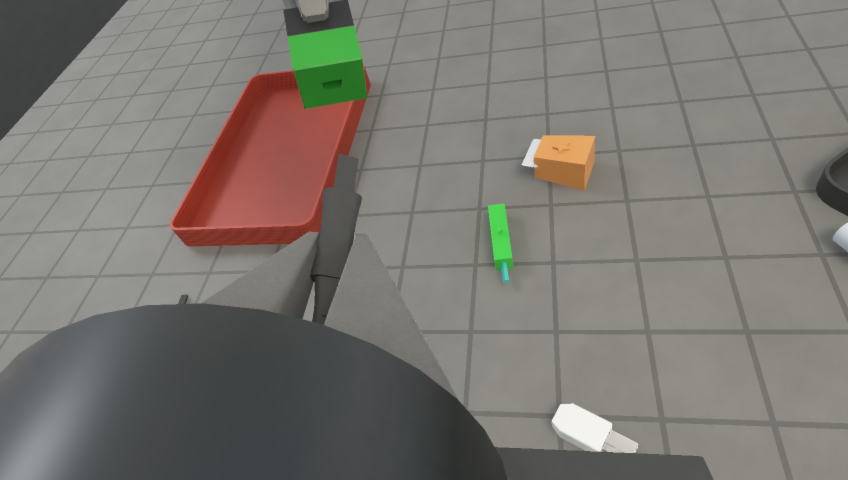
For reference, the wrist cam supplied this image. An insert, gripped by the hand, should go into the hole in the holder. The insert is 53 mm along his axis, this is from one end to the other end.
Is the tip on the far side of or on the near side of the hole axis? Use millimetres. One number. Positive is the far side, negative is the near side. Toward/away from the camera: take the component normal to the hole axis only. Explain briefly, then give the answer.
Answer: Tip at (347, 158), hole at (332, 85)
Gap along the axis ≈ 22.2 mm
Pushed straight in, it lands at (335, 97)
Its miss has a component of 12.2 px to the far side
Scale that way ≈ 2.58 px/mm
Offset = 12.2 / 2.58 = 4.7 mm
Final answer: 4.7
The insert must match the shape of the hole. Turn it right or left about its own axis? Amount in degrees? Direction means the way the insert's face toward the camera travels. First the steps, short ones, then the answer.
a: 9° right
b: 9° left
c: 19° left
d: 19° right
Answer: Across its tip, its midline runs from (338, 156) to (357, 161)
Matched to the hole, that would run from (338, 158) to (357, 159)
So it's rolled about 19° right
Final answer: c
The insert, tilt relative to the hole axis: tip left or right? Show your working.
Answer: Tip at (347, 158)
30 mm back along its center line: (333, 259)
If it were straight, that would be at (367, 257)
The difference has a component of 33.7 px left
At about 4.2 px/mm, that's 33.7 / 4.2 = 8.0 mm
Its tail end leans asin(8.0 / 30) = 15° that way, so its tip points right
Final answer: right
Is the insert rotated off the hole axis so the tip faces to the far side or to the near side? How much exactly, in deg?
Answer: far side, 1°
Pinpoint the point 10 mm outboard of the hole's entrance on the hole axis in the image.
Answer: (337, 112)
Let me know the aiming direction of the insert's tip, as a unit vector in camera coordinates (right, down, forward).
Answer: [0.04, -0.87, 0.49]
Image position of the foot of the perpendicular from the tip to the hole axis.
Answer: (345, 147)
